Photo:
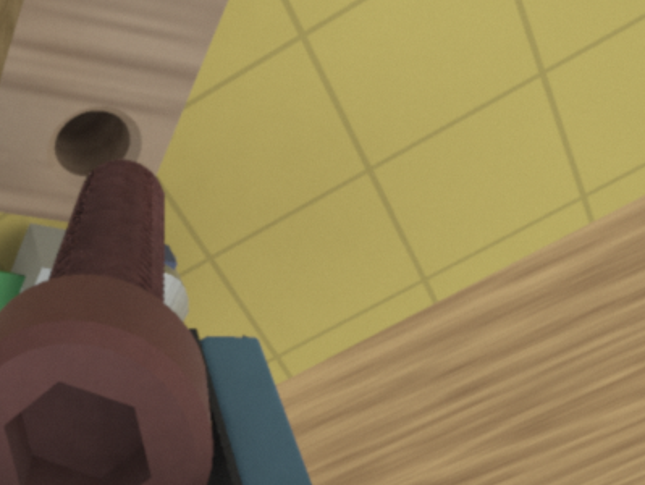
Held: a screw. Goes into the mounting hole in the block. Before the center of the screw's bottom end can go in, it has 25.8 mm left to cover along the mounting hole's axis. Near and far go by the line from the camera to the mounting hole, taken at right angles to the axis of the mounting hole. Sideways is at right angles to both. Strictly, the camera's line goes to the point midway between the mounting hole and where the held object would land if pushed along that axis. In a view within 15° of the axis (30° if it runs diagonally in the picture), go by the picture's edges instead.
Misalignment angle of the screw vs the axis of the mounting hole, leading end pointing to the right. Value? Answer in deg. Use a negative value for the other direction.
8
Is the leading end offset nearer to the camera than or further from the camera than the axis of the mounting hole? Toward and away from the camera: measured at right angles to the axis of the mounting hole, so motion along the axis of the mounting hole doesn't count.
Nearer
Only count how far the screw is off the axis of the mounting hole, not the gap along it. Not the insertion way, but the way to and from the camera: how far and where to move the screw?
4.7 mm farther from the camera
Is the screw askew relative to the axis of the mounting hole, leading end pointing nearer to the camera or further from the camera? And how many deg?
24° further
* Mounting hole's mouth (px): [94, 149]
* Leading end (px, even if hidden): [121, 198]
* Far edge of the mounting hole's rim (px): [106, 178]
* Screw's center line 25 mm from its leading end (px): [114, 239]
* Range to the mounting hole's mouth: 19.8 cm
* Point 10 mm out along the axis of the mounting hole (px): [105, 174]
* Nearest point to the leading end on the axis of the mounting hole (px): [124, 219]
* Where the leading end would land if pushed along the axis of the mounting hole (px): [92, 129]
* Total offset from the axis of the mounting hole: 4.8 mm
